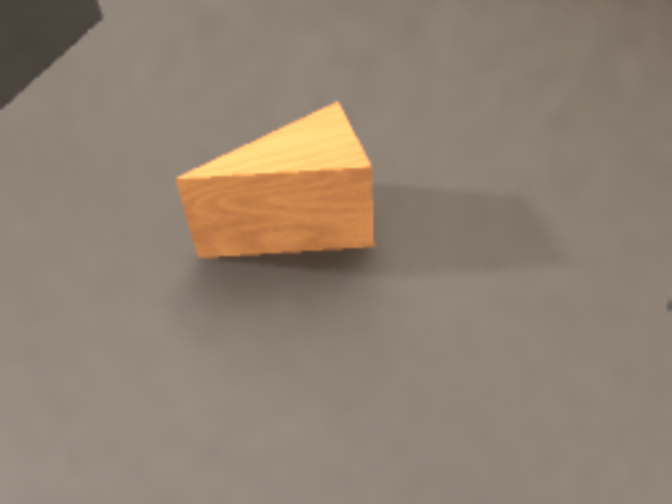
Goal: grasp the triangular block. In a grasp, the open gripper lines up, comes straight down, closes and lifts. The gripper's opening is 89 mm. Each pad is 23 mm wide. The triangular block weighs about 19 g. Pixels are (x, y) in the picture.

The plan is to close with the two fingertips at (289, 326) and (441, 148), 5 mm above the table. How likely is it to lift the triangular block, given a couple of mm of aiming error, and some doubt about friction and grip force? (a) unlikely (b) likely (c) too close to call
c
